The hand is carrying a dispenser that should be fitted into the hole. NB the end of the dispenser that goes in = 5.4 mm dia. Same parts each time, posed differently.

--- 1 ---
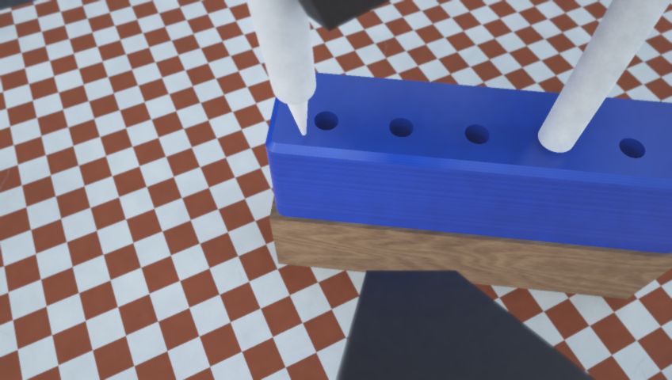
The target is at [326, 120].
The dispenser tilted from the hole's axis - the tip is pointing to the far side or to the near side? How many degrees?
far side, 16°

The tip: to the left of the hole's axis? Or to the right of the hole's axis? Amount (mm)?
left, 5.6 mm

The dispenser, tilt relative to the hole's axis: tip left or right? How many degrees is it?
right, 2°
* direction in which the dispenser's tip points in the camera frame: [0.01, 0.27, 0.96]

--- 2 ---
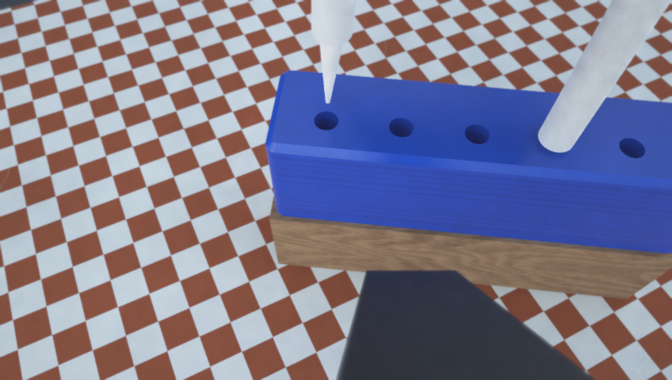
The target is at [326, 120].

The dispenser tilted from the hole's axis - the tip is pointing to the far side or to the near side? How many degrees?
far side, 6°

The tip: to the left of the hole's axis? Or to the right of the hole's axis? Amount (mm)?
right, 0.4 mm

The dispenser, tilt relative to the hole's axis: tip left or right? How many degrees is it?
left, 2°
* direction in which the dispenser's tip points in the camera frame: [-0.05, 0.43, 0.90]

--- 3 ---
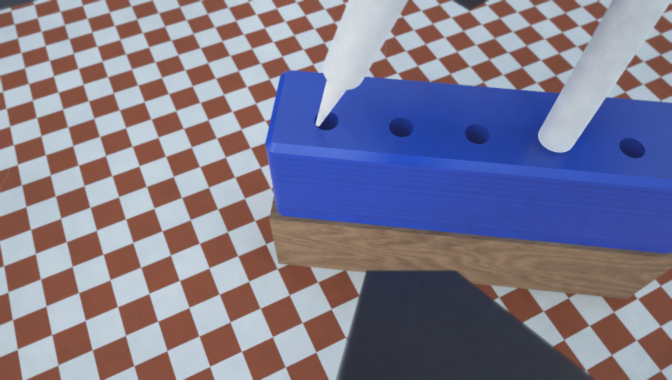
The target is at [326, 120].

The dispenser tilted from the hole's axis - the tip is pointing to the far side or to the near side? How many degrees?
far side, 14°

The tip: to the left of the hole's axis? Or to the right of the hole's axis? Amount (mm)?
left, 2.1 mm

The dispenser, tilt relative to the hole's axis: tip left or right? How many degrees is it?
left, 13°
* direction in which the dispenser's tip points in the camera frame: [-0.24, 0.31, 0.92]

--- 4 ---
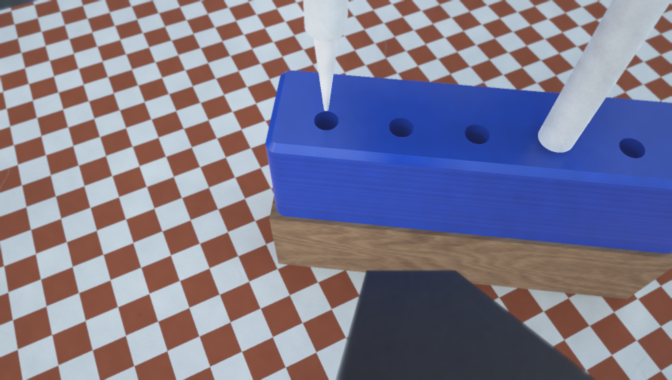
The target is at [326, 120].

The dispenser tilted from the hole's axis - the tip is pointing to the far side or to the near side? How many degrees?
0°

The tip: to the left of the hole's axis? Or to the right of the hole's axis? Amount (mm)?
0.0 mm

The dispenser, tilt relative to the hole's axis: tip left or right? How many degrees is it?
0°
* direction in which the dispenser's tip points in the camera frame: [-0.01, 0.53, 0.85]

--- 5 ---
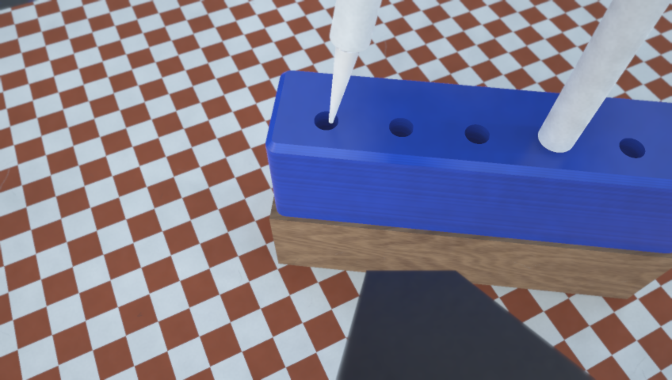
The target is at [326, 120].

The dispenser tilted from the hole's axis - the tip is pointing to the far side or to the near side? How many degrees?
near side, 4°

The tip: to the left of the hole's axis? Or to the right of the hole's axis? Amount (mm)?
right, 1.1 mm

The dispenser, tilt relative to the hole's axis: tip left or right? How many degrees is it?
left, 9°
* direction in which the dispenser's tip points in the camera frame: [-0.17, 0.58, 0.80]

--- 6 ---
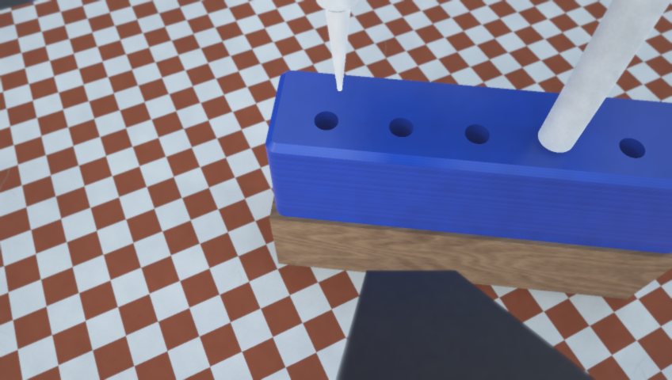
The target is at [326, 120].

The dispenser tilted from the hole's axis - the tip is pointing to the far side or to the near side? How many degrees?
near side, 2°

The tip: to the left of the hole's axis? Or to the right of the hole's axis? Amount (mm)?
right, 3.2 mm

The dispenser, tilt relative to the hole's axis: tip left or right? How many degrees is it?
right, 2°
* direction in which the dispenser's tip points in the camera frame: [0.02, 0.57, 0.82]

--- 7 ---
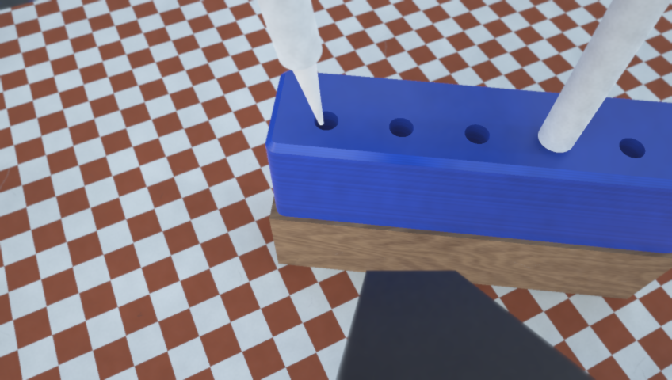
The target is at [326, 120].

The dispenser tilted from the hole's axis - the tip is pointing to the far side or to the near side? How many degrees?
far side, 7°

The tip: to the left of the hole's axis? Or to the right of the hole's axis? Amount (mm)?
left, 1.2 mm

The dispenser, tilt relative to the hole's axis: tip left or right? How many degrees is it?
right, 9°
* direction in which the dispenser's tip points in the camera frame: [0.14, 0.42, 0.90]

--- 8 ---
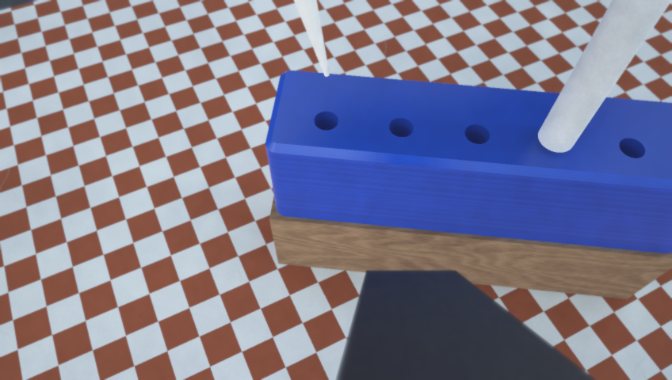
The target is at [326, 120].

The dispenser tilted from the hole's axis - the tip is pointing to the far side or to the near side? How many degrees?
near side, 13°

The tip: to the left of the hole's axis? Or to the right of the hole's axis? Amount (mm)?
right, 0.2 mm

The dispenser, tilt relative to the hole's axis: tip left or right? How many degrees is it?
right, 14°
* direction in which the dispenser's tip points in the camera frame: [0.23, 0.69, 0.69]
